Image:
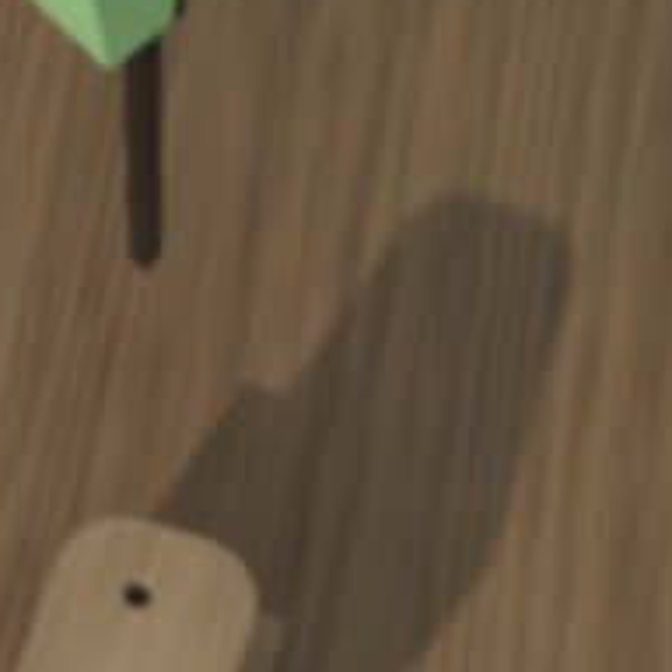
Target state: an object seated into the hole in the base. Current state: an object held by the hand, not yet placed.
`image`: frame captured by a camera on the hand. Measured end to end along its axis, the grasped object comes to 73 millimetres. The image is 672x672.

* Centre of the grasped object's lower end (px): [145, 270]
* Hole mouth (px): [138, 592]
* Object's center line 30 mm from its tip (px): [142, 104]
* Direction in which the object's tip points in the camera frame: [0.00, 0.32, 0.95]
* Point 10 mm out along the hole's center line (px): [139, 568]
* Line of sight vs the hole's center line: 17°
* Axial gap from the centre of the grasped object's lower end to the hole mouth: 87.3 mm
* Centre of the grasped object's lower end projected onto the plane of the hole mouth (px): [133, 569]
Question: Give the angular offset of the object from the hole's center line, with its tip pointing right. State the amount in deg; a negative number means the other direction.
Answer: 1
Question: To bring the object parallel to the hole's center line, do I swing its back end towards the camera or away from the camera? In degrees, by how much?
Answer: Away, 1°
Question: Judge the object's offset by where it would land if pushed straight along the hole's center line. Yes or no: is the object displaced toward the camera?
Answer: No
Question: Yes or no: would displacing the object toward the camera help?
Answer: Yes
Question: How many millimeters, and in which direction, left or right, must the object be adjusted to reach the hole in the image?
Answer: 0.7 mm, right
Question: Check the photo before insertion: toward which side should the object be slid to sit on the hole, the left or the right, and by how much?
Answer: The right, 0.7 mm
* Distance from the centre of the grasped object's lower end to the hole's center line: 3.0 mm
